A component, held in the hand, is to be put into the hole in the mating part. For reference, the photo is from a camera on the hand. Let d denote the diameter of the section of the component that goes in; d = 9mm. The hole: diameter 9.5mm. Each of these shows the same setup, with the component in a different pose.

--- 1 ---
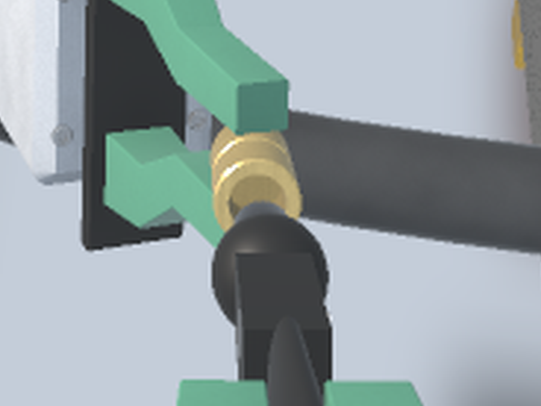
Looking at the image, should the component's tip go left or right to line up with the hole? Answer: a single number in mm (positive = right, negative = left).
0.0

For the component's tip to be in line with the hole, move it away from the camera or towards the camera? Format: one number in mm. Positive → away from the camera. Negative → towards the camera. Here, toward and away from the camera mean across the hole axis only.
0.0

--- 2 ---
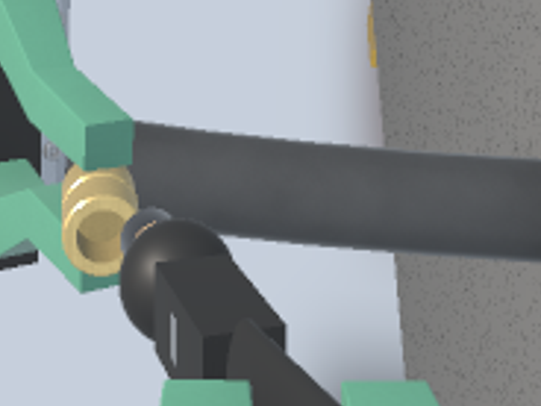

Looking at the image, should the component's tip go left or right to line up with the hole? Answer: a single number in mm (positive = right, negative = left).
-7.2

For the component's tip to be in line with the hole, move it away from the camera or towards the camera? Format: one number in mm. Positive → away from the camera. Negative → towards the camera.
+10.3

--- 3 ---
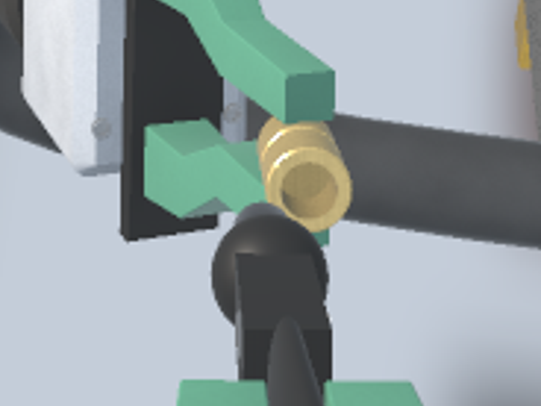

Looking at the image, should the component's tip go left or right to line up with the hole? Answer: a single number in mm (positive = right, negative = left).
+8.8

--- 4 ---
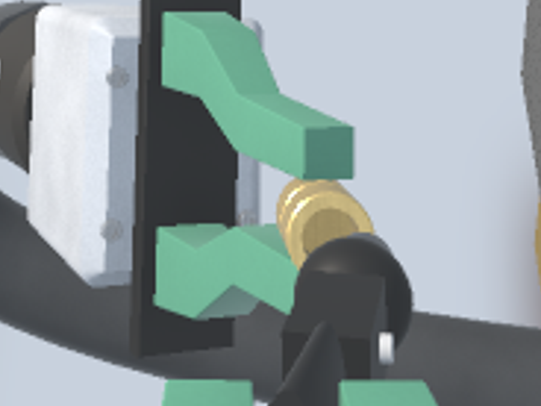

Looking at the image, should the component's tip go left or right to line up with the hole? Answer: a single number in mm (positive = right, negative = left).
-3.5

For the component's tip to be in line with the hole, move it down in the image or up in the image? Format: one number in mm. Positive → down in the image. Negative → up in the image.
-1.0

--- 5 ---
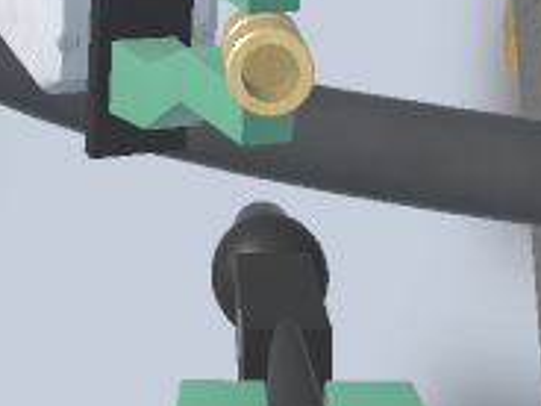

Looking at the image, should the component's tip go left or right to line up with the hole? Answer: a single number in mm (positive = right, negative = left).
+7.0

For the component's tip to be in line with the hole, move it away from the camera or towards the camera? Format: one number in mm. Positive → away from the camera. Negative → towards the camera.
-20.2

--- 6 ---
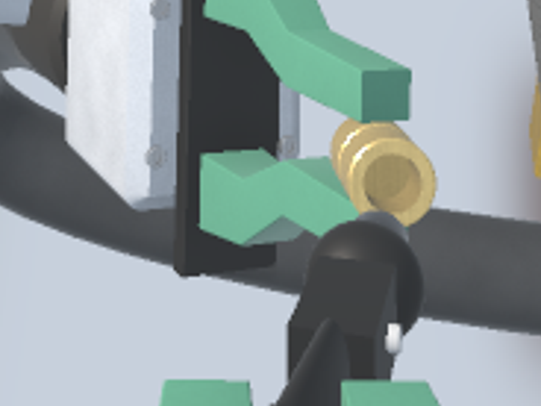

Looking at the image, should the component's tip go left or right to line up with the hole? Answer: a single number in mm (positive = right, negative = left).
+4.4

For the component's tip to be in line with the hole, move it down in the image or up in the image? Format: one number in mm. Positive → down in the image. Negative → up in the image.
-5.1

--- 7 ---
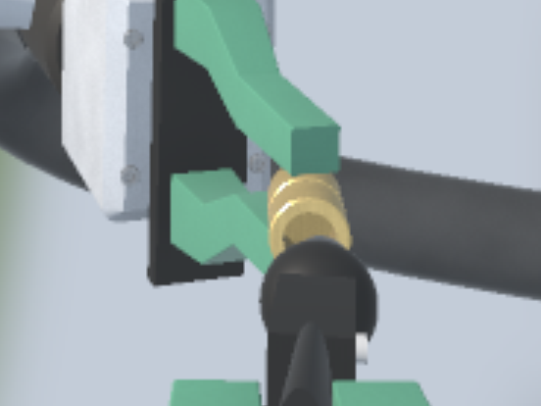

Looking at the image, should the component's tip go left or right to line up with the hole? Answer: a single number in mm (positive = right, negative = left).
-1.3

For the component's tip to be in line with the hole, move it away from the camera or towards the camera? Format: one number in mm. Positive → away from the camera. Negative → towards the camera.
+5.4
